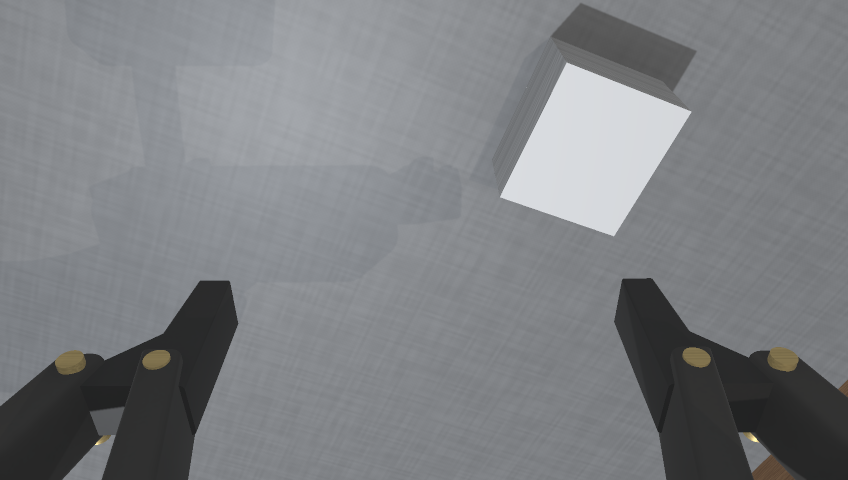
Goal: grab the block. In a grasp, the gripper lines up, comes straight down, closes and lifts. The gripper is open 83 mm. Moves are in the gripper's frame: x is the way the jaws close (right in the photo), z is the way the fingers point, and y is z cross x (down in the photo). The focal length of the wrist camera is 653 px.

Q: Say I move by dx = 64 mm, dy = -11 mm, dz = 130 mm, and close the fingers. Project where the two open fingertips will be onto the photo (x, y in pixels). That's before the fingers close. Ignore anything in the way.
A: (485, 67) and (706, 65)

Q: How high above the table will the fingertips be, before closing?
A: 21 mm

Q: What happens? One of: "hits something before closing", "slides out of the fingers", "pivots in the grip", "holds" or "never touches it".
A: slides out of the fingers

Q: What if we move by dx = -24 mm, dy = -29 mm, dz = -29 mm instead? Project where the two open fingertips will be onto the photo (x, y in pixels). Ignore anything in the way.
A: (3, 266) and (536, 263)

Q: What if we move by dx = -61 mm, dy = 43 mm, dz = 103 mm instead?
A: (159, 230) and (374, 229)
